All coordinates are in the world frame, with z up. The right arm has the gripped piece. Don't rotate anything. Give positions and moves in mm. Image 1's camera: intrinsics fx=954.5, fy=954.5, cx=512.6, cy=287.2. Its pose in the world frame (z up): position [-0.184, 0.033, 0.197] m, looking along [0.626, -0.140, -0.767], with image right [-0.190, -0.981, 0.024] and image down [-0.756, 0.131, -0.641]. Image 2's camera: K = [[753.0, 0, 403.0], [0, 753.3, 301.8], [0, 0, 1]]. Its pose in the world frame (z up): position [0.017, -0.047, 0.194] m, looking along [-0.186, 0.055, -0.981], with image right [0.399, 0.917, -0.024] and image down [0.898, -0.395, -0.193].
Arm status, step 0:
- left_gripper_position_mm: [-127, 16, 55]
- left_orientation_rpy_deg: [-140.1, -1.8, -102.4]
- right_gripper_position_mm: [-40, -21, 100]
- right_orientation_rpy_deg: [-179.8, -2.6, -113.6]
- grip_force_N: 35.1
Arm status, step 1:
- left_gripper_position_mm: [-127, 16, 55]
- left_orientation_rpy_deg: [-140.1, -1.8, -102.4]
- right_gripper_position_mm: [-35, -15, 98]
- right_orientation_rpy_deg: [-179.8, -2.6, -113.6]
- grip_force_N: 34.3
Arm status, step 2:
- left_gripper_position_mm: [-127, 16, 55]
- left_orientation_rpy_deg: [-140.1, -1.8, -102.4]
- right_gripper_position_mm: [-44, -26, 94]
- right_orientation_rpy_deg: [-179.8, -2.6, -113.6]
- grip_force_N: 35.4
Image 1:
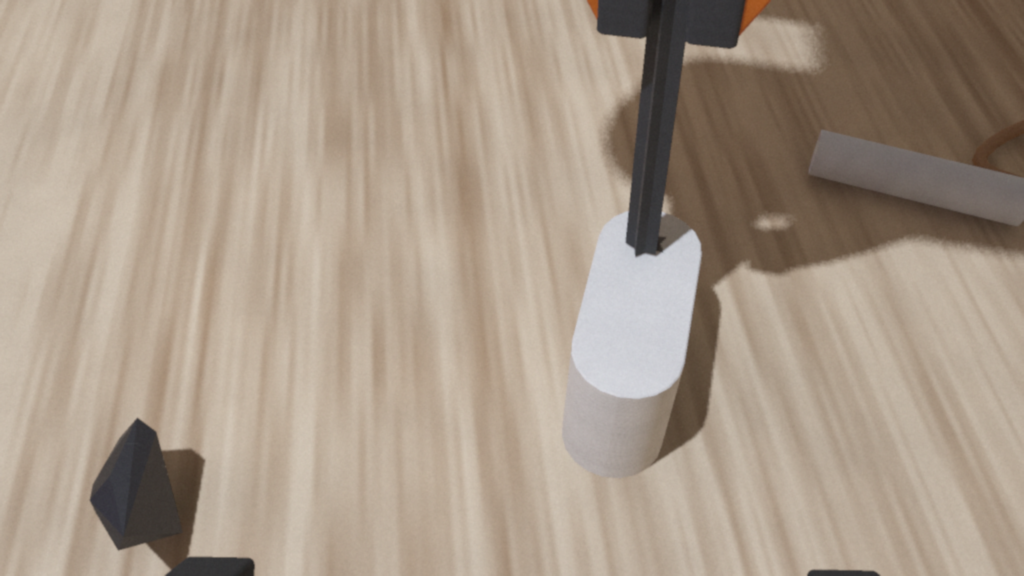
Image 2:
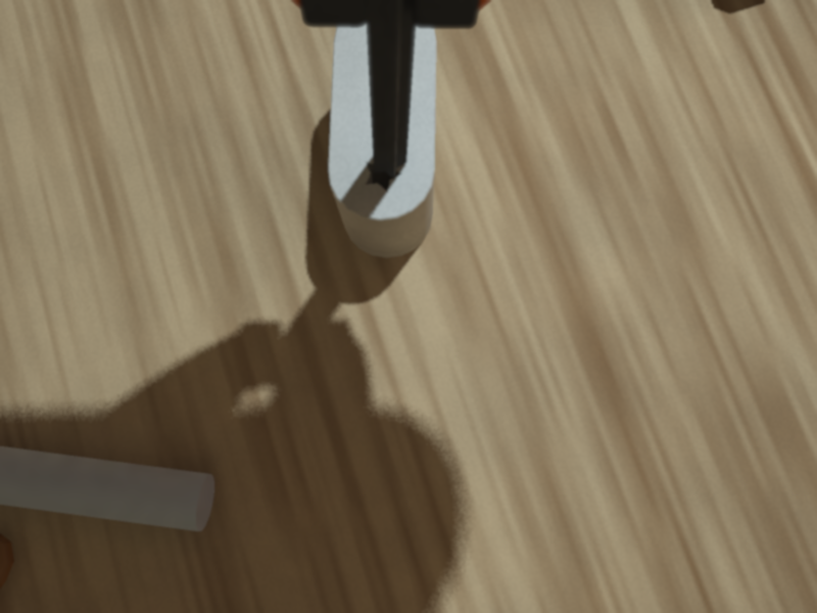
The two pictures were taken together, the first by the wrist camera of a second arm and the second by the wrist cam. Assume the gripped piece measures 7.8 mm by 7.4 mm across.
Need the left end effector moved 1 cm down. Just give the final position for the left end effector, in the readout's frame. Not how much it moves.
[-127, 16, 45]

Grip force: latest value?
35.4 N

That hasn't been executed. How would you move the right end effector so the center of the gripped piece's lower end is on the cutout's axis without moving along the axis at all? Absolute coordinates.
[-43, -28, 94]

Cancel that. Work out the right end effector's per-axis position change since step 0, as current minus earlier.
[-4, -5, -6]
